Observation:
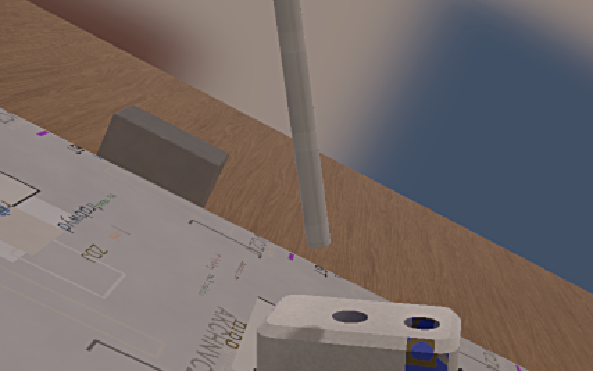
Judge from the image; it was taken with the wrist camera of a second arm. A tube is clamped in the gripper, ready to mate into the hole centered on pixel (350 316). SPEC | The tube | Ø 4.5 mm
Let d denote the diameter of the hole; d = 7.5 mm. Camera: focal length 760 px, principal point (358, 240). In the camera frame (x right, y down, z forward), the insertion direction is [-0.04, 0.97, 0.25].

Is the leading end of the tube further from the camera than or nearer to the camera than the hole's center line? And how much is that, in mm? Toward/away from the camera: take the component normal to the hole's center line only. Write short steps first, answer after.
Tip at (318, 243), hole at (350, 316)
Gap along the axis ≈ 17.4 mm
Pushed straight in, it lands at (316, 329)
Its miss has a component of 13.9 px nearer to the camera
Scale that way ≈ 1.79 px/mm
Offset = 13.9 / 1.79 = 7.8 mm
Answer: 7.8 mm nearer
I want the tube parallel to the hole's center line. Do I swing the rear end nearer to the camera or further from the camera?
Further
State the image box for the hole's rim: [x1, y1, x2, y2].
[331, 310, 368, 323]
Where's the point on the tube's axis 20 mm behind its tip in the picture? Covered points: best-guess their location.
(305, 140)
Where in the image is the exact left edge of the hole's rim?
(331, 316)
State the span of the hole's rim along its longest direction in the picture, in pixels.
36
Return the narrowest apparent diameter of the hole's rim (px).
13
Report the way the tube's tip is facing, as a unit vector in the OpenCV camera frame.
[0.11, 0.94, 0.34]
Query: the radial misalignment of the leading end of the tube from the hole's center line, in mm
10.2
